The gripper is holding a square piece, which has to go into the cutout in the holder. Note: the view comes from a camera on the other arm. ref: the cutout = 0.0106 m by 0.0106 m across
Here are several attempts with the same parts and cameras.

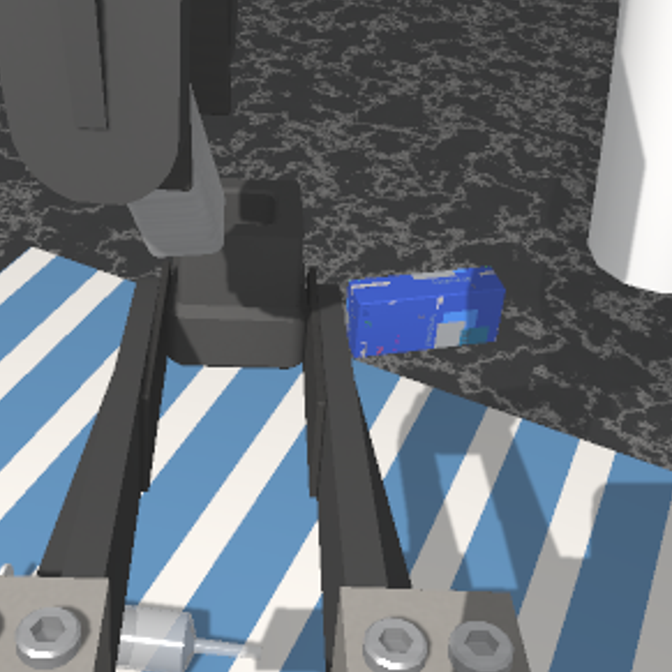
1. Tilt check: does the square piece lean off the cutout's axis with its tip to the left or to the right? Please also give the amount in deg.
10° right
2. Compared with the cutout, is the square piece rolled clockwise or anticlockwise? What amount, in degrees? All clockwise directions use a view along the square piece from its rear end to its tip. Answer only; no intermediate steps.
1° clockwise
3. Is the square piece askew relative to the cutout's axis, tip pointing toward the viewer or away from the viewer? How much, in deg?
32° away
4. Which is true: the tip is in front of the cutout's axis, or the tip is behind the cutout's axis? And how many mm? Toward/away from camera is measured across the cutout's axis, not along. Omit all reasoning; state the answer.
32.6 mm in front
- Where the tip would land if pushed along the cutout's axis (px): [185, 322]
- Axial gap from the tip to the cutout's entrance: 14.7 mm

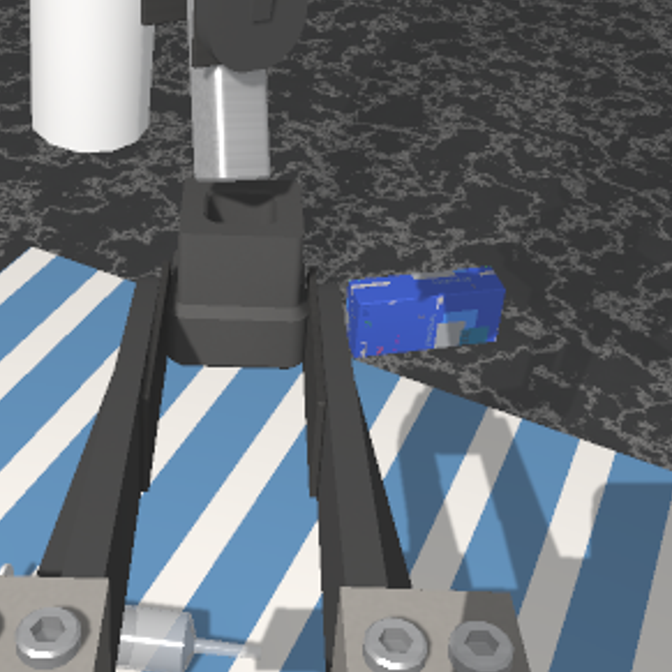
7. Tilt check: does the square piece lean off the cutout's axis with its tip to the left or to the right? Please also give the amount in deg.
5° right
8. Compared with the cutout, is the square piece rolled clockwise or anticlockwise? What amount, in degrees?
30° anticlockwise
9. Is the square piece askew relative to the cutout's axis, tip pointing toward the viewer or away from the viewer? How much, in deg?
25° toward
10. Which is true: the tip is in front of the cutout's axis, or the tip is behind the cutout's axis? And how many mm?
1.4 mm in front
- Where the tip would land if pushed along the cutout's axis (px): [231, 209]
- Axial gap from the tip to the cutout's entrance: 5.1 mm

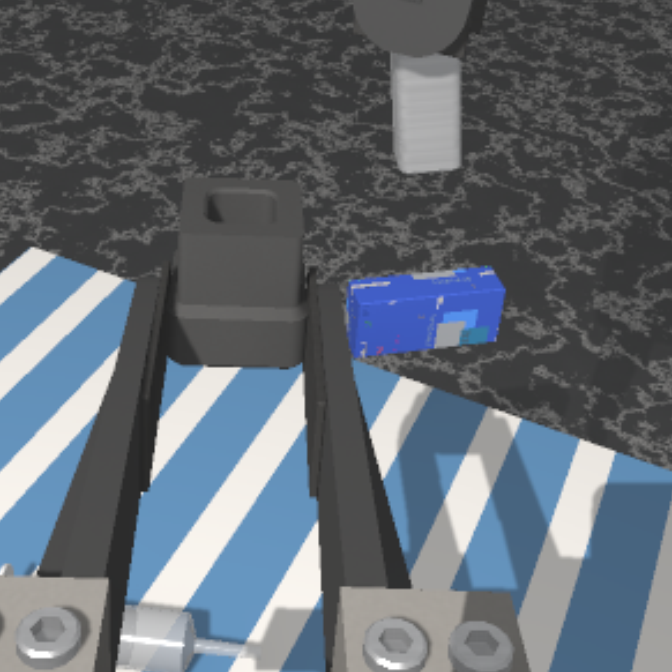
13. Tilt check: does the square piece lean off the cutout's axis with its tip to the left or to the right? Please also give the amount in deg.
8° right
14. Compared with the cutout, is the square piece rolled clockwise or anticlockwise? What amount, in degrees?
0°
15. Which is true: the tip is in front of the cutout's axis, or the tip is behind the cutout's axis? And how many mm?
3.0 mm behind
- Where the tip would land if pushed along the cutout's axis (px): [420, 212]
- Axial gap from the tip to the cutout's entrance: 9.1 mm

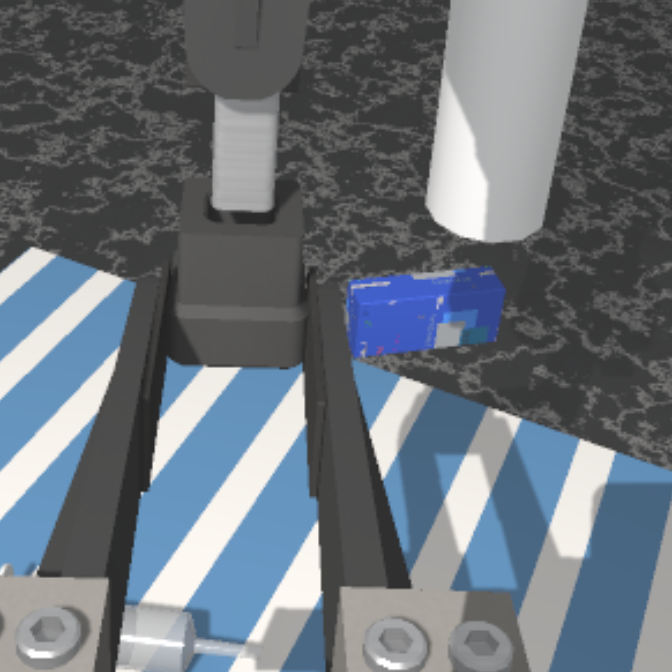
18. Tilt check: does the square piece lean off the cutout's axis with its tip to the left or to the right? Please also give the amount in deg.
0°
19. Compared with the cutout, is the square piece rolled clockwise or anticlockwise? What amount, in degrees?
0°
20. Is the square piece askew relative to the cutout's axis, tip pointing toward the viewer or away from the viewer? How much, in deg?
0°
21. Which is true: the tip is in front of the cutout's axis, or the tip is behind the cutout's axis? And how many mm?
0.0 mm
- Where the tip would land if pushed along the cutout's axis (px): [242, 205]
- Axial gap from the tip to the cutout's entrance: 1.2 mm

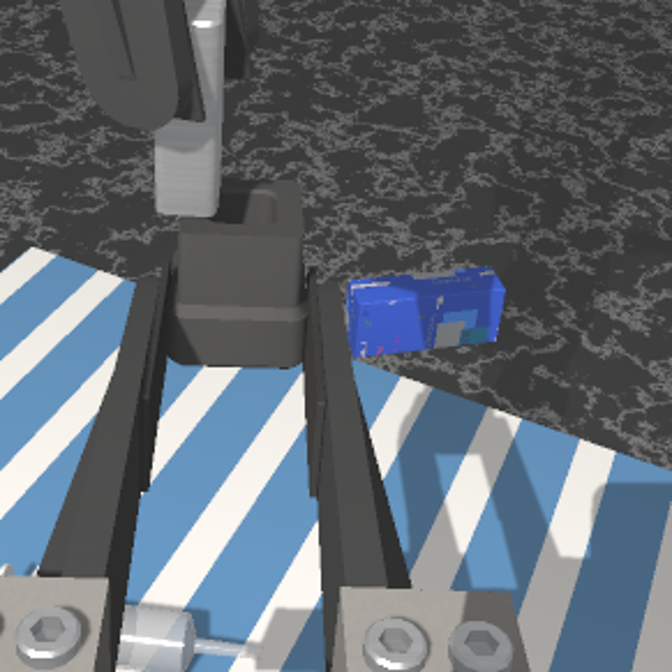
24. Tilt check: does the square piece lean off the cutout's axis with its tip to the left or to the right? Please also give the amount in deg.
0°
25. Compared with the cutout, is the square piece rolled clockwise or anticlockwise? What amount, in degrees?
2° clockwise
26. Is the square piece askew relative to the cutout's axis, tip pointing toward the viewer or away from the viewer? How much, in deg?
17° away
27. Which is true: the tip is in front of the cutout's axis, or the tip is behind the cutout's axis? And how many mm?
0.2 mm in front
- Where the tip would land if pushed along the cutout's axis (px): [188, 204]
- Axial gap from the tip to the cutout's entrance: 1.4 mm

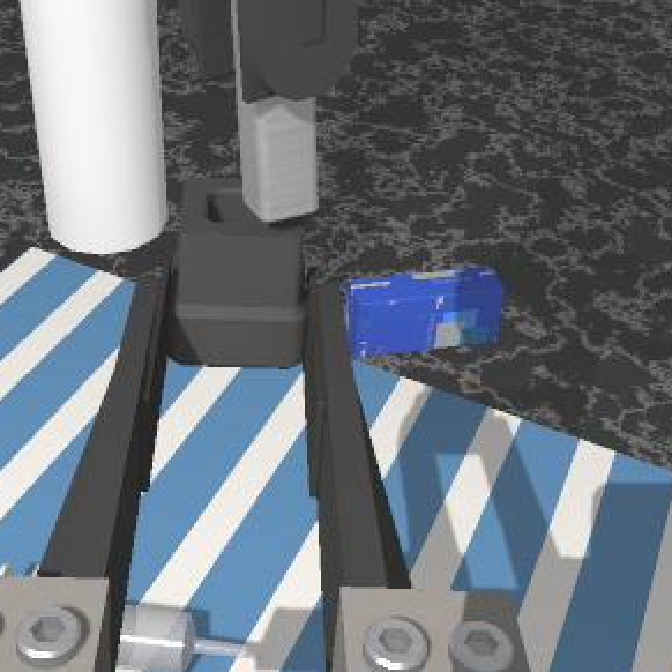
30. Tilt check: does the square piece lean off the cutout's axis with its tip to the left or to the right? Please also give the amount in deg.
6° right
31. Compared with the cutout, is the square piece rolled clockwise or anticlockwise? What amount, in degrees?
21° anticlockwise
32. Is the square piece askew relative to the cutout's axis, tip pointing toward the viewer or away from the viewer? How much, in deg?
1° toward
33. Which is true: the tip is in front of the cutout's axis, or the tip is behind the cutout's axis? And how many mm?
5.7 mm in front
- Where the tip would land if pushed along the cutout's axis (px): [279, 225]
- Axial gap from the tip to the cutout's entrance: 3.3 mm

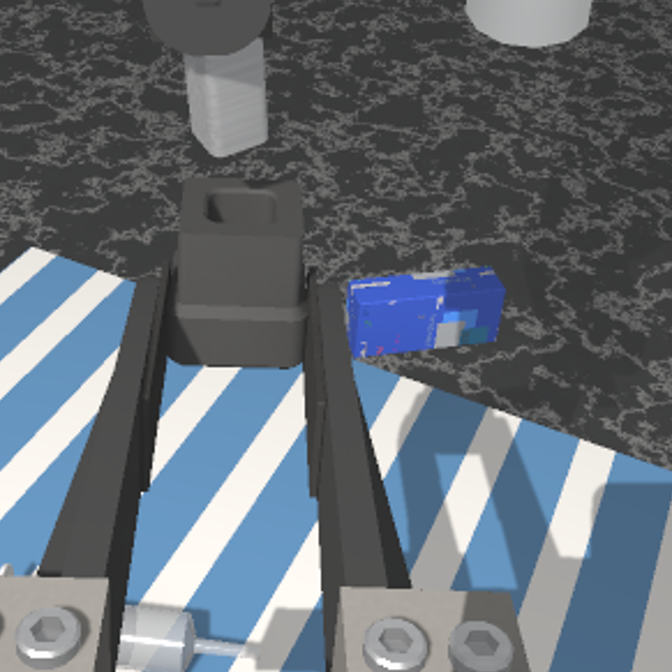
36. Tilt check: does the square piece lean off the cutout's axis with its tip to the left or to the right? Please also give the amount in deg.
6° right
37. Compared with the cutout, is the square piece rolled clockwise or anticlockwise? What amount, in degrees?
27° anticlockwise
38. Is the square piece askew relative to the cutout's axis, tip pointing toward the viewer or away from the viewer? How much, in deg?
11° away
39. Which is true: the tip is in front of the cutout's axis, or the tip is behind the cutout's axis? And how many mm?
1.6 mm in front
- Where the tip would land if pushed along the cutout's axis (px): [227, 210]
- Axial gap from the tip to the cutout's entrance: 12.5 mm
